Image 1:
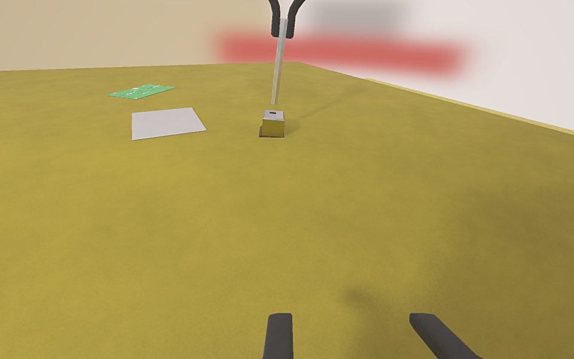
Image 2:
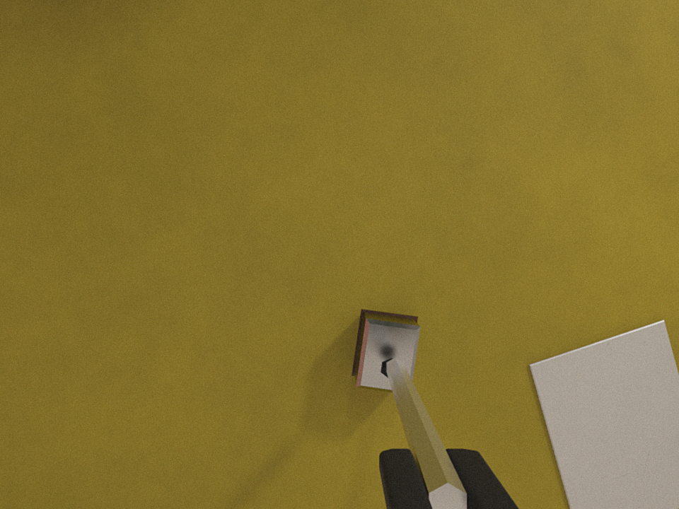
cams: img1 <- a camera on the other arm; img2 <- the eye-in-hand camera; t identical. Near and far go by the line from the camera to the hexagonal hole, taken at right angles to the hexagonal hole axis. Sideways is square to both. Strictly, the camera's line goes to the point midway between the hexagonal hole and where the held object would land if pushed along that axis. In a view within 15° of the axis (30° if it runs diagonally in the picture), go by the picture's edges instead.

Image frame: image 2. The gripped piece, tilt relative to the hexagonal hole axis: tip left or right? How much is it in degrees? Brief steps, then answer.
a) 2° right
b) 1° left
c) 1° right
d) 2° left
Tip at [395, 367]
50 mm back along its center line: [420, 433]
If it were straight, that would be at [428, 434]
The difference has a component of 6.5 px left
At about 4.38 px/mm, that's 6.5 / 4.38 = 1.5 mm
Its back end leans asin(1.5 / 50) = 2° that way, so its tip points right
Answer: a

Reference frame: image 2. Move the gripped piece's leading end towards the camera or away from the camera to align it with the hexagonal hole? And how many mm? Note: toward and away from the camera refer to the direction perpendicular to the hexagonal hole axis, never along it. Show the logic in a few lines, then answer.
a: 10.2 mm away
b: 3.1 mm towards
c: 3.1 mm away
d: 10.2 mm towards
Image 2: tip at [395, 367], hexagonal hole at [390, 368]
Image 1: tip at [273, 103], hexagonal hole at [272, 112]
Let g be the gap along the axis, d the offset away from image 2's camera, and s the offset to the right in image 2
s ≈ 1.8 mm
In image 2 it looks 0.3 mm out along the axis: 0.32 g + 0.95 d - 0.02 s = 0.3
In image 1 it looks 8.9 mm out along the axis: 0.96 g + 0.24 d - 0.16 s = 8.9
Solving: g = 10.4 mm, d = -3.1 mm
Answer: c

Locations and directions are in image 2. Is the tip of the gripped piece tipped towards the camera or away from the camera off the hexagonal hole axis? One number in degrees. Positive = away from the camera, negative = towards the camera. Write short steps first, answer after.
If it were straight, the gripped piece would be seen about 19° from end-on
It's seen about 18° from end-on
Its back end leans 19 - 18 = 1° towards the camera, so its tip points away from the camera
Answer: +1

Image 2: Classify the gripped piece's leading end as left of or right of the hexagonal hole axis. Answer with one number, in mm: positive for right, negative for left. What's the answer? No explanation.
+1.8

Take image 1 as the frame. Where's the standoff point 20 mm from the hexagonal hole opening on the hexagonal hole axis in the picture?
[274, 93]

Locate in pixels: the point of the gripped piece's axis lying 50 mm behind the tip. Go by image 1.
[280, 49]

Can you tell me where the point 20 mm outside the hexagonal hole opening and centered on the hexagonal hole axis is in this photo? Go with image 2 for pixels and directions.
[398, 386]

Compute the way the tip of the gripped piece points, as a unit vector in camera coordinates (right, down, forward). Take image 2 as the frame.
[0.04, 0.01, 1.00]

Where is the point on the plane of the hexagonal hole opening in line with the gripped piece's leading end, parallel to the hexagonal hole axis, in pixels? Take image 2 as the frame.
[391, 359]

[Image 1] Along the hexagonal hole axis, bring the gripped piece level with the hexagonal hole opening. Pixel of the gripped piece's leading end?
[273, 113]
